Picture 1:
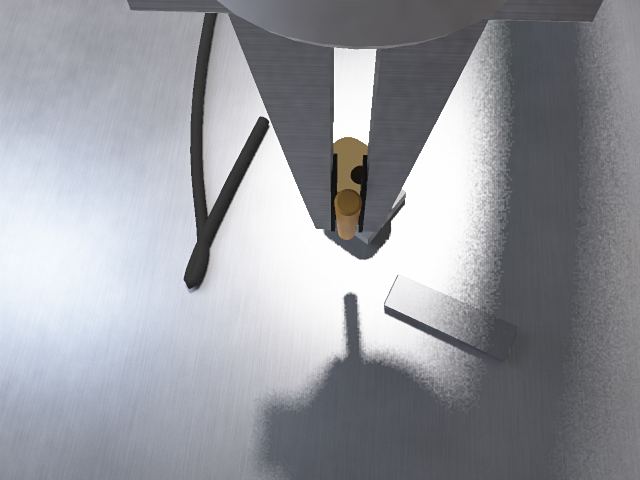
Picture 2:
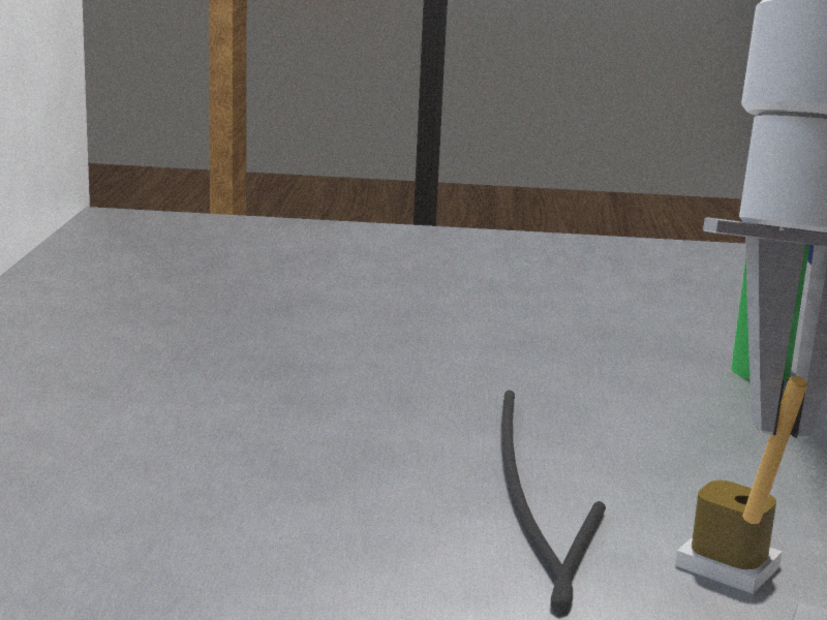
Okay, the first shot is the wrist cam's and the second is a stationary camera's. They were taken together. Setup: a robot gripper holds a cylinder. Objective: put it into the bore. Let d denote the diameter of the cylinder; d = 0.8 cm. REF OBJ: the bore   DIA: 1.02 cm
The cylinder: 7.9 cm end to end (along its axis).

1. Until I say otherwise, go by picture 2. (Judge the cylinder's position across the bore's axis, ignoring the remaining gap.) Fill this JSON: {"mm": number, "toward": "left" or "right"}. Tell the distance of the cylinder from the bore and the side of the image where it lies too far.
{"mm": 4, "toward": "right"}

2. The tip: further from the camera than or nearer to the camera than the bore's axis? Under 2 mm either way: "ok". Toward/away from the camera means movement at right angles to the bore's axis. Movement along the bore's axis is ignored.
Nearer

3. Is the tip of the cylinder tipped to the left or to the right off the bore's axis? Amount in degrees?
Left, 8°

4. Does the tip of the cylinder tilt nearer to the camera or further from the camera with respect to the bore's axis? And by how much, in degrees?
Further, 12°

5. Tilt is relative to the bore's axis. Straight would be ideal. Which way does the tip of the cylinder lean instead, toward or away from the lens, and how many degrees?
Away from the lens, 12°
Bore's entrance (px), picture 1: (361, 174)
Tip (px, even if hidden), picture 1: (346, 231)
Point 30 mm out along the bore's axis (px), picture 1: (358, 142)
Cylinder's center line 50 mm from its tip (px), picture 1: (347, 215)
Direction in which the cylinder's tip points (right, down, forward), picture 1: [0.04, 0.09, 1.00]
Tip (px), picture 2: (751, 519)
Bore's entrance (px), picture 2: (745, 500)
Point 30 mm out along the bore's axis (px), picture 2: (753, 442)
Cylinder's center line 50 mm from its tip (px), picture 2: (780, 433)
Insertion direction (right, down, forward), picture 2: [-0.05, 0.95, 0.31]
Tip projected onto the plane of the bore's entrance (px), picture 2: (749, 530)
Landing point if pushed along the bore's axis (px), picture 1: (347, 235)

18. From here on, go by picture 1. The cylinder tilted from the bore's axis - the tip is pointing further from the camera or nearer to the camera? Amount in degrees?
Further, 15°

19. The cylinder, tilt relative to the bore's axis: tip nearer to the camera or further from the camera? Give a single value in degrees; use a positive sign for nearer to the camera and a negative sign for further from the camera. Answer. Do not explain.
-15
